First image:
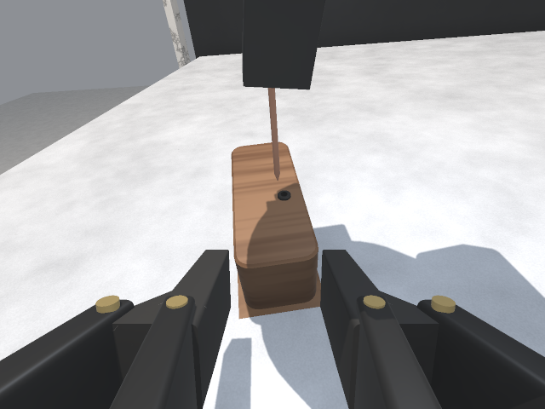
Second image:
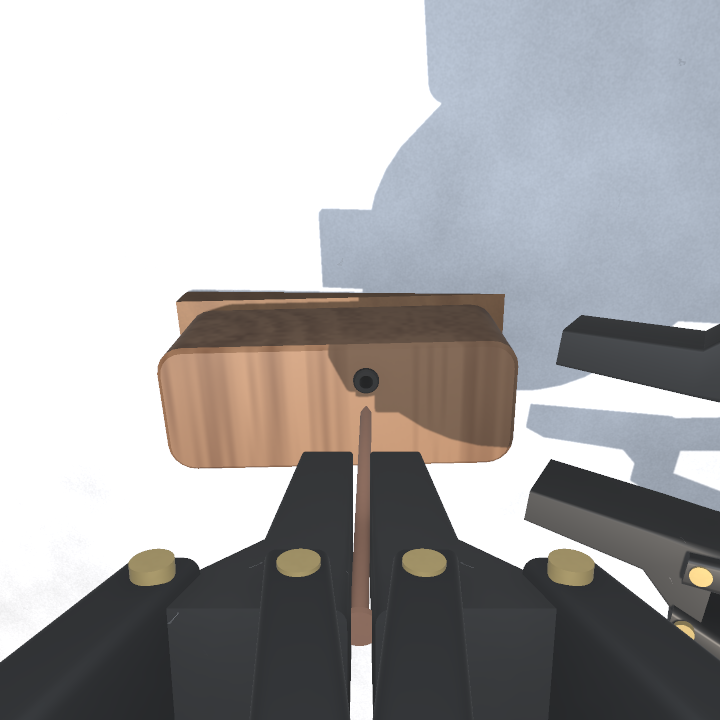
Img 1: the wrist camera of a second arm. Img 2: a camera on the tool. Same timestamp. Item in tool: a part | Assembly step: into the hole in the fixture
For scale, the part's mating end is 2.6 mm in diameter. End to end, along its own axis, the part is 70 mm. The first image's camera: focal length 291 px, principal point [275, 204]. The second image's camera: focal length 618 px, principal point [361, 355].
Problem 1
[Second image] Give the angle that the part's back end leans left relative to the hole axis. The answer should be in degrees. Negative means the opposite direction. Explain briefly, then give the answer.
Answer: Tip at [366, 406]
50 mm back along its center line: [362, 537]
If it were straight, that would be at [368, 539]
The difference has a component of 6.3 px left
At about 6.11 px/mm, that's 6.3 / 6.11 = 1.0 mm
Its back end leans asin(1.0 / 50) = 1° that way, so its tip points right
=> 1
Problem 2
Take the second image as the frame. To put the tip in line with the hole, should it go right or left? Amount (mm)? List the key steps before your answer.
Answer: Tip at [366, 406], hole at [366, 382]
Gap along the axis ≈ 8.5 mm
Pushed straight in, it lands at [365, 391]
Its miss has a component of 0.3 px left
Scale that way ≈ 3.98 px/mm
Offset = 0.3 / 3.98 = 0.1 mm
=> Right, 0.1 mm
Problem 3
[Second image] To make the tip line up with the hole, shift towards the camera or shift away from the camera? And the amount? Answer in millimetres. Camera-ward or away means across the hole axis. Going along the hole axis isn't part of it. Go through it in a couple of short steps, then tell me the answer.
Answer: The second image: tip at [366, 406], hole at [366, 382]
The first image: tip at [277, 180], hole at [284, 194]
Let g be the gap along the axis, d the offset away from the second image's camera, and s the offset to the right in the second image
s ≈ -0.1 mm
In the second image it looks 5.8 mm out along the axis: 0.4 g + 0.92 d = 5.8
In the first image it looks 6.4 mm out along the axis: 0.76 g - 0.07 d - 0.64 s = 6.4
Solving: g = 8.6 mm, d = 2.6 mm
=> Towards, 2.6 mm
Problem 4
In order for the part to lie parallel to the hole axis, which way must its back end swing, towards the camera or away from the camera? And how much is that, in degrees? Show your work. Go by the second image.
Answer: If it were straight, the part would be seen about 26° from end-on
It's seen about 25° from end-on
Its back end leans 26 - 25 = 1° towards the camera, so its tip points away from the camera
=> Away, 1°
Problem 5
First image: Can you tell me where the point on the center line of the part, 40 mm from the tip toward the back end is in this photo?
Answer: [271, 94]
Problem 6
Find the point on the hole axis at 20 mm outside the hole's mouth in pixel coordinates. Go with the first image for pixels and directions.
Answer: [282, 159]
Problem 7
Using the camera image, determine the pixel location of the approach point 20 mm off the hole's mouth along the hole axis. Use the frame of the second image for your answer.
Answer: [366, 418]
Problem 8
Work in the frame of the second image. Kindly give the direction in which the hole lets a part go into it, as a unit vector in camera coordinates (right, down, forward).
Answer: [0.00, -0.36, 0.93]
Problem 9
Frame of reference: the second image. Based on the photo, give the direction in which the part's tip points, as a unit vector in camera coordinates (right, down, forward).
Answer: [0.02, -0.35, 0.94]
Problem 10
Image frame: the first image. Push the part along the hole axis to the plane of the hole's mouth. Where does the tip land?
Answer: [278, 194]
